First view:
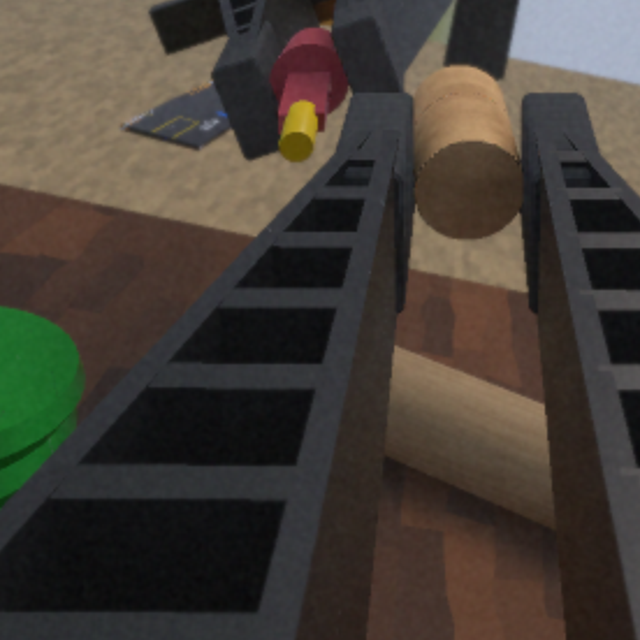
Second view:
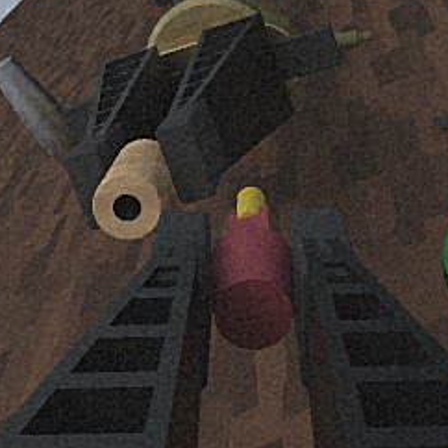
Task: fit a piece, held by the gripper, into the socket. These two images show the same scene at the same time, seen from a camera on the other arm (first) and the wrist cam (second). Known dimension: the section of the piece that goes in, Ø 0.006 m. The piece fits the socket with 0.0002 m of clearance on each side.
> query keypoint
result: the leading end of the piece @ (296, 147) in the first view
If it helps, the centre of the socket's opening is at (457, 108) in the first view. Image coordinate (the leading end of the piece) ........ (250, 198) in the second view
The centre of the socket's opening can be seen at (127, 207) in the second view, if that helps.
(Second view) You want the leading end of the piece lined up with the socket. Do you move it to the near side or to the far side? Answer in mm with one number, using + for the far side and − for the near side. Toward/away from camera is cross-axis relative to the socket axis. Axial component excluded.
10.2
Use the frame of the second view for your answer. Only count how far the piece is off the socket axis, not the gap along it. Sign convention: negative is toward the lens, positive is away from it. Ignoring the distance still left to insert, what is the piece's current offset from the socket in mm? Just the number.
-10.2
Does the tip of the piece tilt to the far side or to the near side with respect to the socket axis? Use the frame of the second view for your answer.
near side
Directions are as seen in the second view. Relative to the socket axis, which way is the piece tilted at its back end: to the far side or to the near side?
far side
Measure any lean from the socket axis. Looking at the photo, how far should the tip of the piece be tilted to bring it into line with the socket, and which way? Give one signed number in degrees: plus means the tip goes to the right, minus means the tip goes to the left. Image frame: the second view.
3°
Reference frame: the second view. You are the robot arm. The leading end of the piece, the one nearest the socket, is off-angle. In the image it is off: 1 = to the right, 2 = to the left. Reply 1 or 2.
2
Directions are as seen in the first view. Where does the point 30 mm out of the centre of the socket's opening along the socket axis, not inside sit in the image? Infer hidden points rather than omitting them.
(447, 36)
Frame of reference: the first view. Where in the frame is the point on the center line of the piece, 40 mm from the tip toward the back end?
(314, 57)
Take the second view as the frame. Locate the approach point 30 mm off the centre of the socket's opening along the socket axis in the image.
(93, 279)
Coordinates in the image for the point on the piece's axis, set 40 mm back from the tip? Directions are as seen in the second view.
(253, 310)
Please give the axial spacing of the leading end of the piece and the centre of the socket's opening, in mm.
0.5 mm
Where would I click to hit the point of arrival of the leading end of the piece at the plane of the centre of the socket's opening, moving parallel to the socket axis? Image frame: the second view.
(250, 197)
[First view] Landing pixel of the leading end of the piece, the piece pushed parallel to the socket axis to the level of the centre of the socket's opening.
(296, 149)
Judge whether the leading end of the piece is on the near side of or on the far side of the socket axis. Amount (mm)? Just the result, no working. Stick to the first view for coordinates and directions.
far side, 8.0 mm
